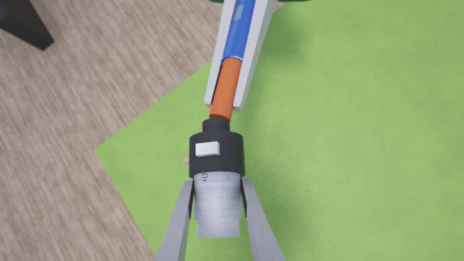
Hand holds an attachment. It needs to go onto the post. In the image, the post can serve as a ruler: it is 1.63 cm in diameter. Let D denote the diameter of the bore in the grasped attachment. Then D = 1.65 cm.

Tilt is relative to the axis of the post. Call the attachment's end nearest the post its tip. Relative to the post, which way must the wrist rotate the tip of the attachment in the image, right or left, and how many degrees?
Right, 14.8 degrees

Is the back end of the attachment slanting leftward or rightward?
It slants rightward.

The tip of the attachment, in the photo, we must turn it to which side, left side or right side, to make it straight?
right

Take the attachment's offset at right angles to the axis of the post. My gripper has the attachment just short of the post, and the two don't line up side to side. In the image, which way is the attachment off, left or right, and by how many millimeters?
Left, 1.8 mm

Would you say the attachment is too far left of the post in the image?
Yes

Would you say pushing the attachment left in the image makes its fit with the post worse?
Yes
